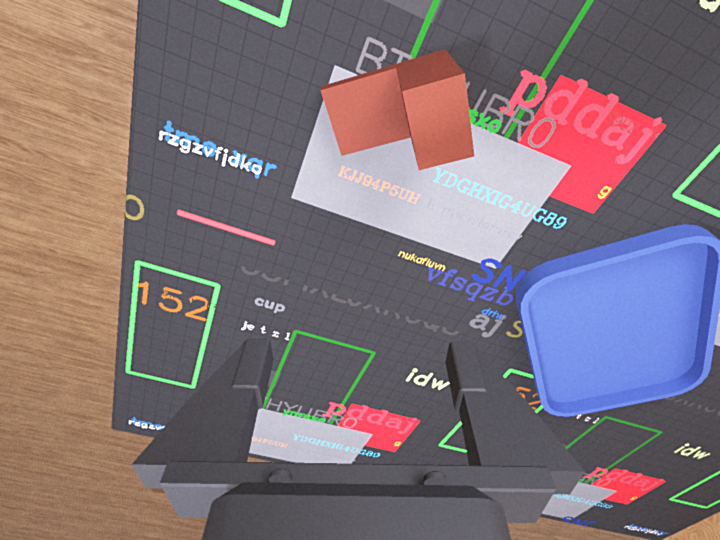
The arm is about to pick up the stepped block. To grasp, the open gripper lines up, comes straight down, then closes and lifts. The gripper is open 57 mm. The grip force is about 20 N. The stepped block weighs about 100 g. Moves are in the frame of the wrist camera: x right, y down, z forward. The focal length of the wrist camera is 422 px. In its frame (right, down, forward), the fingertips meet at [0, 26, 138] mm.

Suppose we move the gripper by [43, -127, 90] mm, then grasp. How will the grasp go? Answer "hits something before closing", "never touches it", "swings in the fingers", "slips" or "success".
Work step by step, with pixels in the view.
Open fingertips: [387, 83] and [492, 85]
Their height above the table: 47 mm
Way in: clear.
The fingers overlap it by 18 mm from their tips.
Width at the pads: 33 mm
Once gripped, the pads press on it about 5° from head-on.
Weight: about 100 g
Center of mass: [417, 108], 19 mm horizontally from the middle of where it's gripped
The pads can hold that.
Answer: success

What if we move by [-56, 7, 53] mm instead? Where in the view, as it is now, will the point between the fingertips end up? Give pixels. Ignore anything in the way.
[235, 344]

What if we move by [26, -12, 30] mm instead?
[424, 307]
